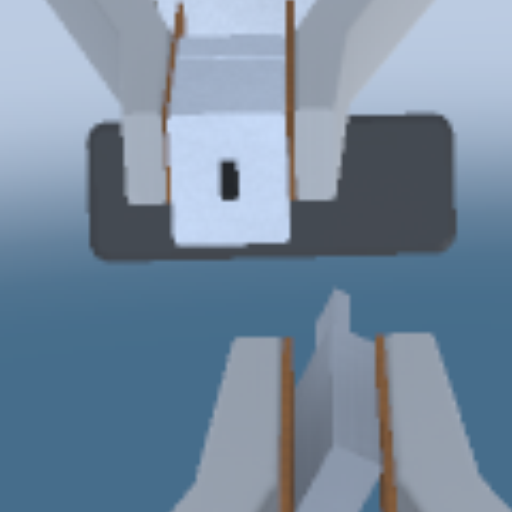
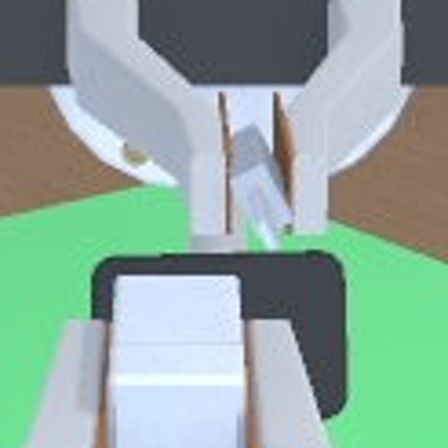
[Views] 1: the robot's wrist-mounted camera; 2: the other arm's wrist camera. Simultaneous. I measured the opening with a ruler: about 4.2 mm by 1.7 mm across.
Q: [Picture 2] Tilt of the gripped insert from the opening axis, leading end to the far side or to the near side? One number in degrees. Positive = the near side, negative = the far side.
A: 4.1
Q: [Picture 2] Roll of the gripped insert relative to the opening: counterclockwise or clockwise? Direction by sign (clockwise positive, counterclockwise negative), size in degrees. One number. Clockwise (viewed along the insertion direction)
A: 27.8
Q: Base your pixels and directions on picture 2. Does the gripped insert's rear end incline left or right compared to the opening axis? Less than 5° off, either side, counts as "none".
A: none
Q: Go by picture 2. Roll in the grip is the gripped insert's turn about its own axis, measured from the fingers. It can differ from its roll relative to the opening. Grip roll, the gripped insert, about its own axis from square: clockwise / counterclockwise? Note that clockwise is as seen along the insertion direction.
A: Clockwise
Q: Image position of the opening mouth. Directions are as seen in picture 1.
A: (229, 180)
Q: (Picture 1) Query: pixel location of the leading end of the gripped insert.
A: (332, 306)
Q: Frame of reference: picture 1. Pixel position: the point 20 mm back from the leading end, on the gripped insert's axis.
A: (334, 398)
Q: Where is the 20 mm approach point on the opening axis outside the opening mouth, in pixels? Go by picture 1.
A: (223, 263)
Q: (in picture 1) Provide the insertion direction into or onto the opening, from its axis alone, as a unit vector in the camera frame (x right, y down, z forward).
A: [-0.02, -0.47, 0.88]
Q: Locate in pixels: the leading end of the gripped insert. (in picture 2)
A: (267, 236)
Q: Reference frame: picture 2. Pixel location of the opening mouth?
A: (176, 343)
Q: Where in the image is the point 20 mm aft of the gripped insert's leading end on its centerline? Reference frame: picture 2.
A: (259, 190)
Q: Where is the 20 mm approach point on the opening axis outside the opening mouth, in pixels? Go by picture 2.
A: (176, 269)
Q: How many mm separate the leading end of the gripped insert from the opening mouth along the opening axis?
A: 29.5 mm
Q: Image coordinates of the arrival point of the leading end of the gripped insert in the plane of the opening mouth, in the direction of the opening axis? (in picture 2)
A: (279, 342)
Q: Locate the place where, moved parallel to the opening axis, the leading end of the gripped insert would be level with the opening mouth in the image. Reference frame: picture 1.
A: (328, 178)
